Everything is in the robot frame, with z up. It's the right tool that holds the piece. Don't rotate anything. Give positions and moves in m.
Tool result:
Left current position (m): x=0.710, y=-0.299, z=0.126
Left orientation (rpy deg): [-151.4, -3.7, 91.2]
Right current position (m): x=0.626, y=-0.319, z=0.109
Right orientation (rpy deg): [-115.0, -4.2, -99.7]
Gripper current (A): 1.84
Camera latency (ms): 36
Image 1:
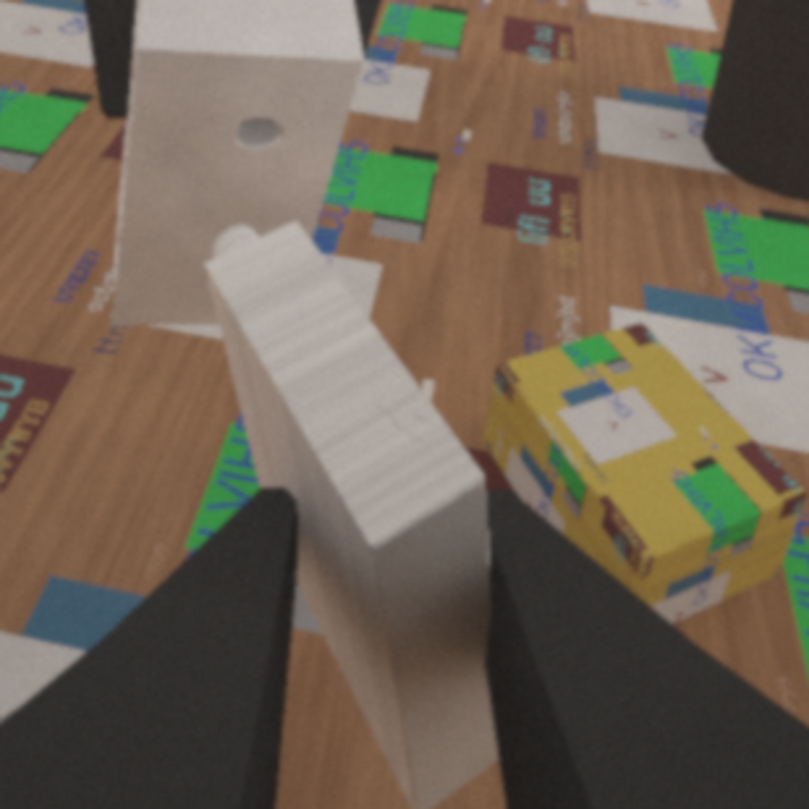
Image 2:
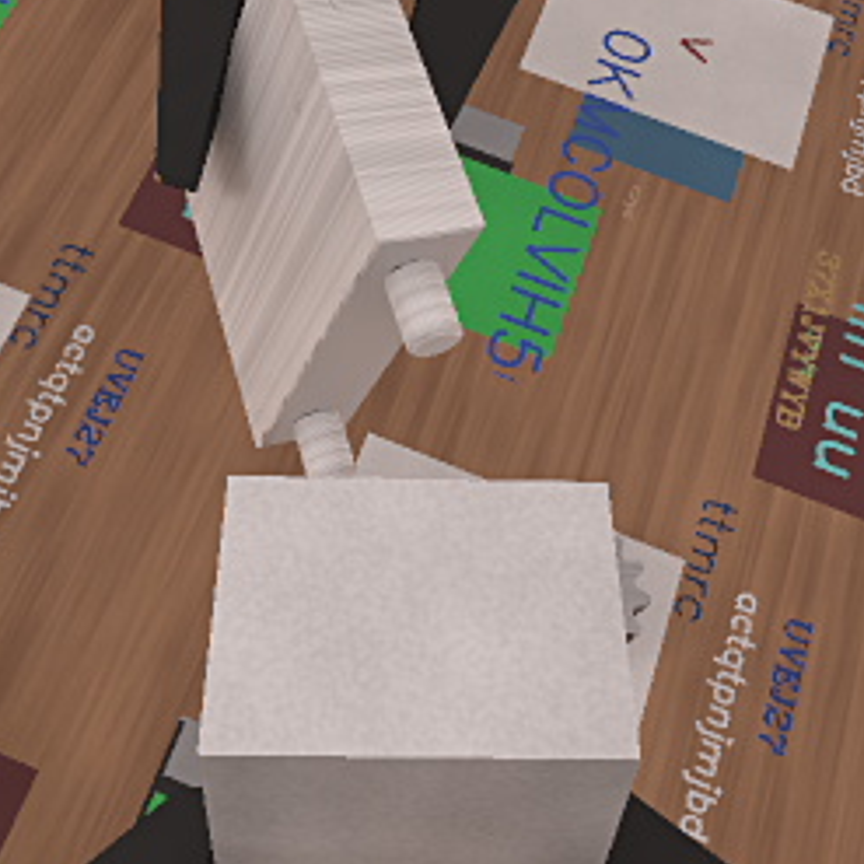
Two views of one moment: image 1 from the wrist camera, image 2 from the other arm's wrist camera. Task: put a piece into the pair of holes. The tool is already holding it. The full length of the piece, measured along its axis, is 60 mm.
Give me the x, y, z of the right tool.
x=0.626, y=-0.319, z=0.109
